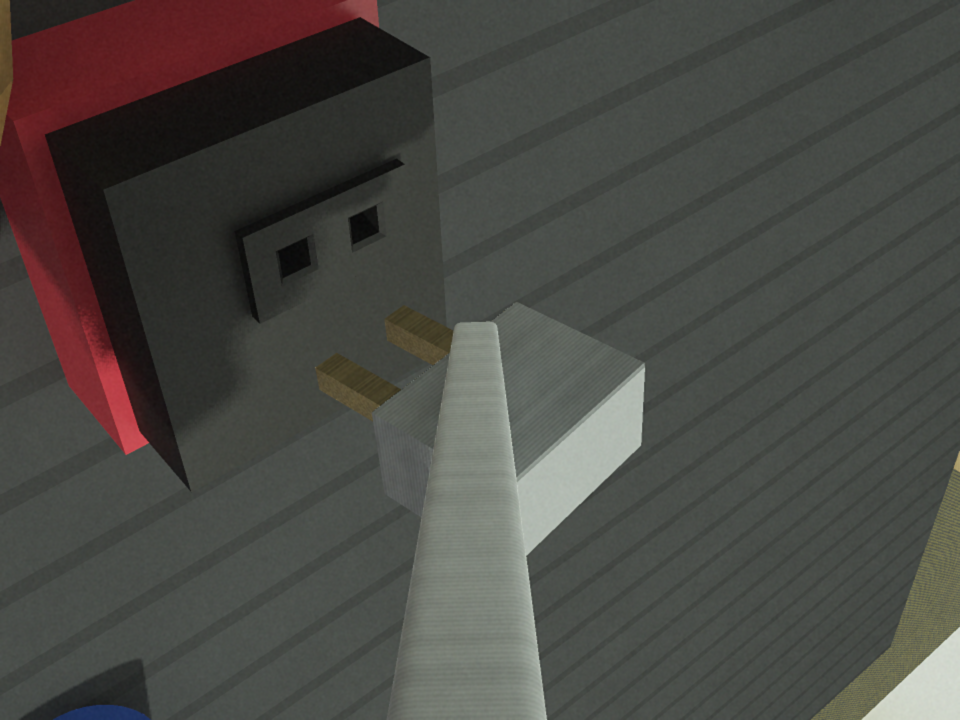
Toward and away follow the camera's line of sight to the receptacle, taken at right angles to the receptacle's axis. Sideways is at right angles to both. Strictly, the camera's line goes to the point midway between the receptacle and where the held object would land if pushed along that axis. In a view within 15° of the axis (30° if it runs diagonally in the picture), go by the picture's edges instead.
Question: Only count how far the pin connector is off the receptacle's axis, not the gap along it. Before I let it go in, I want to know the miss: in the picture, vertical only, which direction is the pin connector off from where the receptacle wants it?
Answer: Down
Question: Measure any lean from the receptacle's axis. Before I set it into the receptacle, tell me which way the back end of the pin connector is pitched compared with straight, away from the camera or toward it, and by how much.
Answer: Away from the camera by 3°
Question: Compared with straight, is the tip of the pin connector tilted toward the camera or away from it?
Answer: The tip is tilted 3° toward the camera.
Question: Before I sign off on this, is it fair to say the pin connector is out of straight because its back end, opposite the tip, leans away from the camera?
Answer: Yes
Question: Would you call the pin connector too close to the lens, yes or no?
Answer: Yes
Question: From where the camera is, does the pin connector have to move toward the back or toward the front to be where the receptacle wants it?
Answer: back
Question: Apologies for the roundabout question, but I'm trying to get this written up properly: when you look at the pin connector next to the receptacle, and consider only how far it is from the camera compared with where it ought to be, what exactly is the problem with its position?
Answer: It's too close to the camera
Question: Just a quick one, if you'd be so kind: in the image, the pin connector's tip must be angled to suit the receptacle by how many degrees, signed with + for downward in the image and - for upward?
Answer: -9°
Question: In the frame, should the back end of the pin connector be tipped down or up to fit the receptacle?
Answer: down
